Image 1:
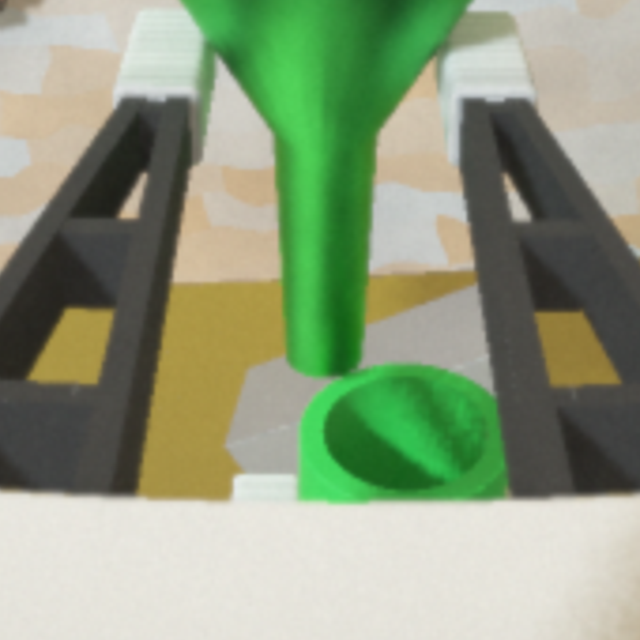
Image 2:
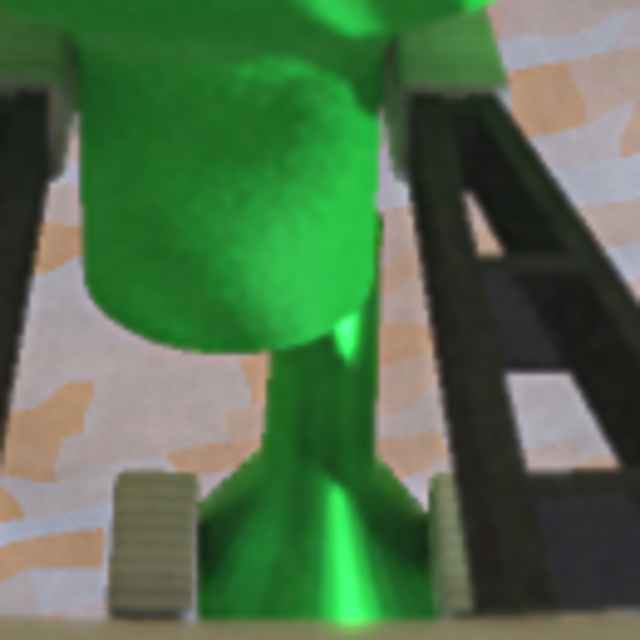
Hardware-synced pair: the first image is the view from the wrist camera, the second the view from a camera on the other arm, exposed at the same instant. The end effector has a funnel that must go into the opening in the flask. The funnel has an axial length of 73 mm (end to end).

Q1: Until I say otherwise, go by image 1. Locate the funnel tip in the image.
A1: (324, 355)
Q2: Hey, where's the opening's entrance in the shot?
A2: (405, 431)
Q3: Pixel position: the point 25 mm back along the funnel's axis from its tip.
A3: (325, 205)
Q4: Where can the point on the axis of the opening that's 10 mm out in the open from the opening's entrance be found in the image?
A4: (408, 377)
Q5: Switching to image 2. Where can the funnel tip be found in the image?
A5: (332, 220)
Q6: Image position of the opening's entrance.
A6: (227, 270)
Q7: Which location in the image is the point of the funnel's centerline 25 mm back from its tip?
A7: (322, 390)
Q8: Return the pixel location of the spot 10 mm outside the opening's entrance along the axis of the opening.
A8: (227, 349)
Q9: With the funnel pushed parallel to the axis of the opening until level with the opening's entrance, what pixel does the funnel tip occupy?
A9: (332, 201)
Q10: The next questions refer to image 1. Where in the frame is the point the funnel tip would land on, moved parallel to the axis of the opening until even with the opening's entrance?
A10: (324, 368)
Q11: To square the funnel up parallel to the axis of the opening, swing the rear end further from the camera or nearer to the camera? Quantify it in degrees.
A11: Nearer, 5°
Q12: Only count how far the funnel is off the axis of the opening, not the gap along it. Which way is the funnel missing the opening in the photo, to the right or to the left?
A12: It's missing it to the left.
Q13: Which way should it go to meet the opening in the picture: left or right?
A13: Right
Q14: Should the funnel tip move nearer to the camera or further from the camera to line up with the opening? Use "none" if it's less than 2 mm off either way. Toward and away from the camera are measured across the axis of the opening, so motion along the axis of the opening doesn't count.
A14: Nearer
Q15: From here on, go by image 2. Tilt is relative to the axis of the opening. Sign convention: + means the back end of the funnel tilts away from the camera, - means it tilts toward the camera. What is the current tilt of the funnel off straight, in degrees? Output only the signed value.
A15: +5
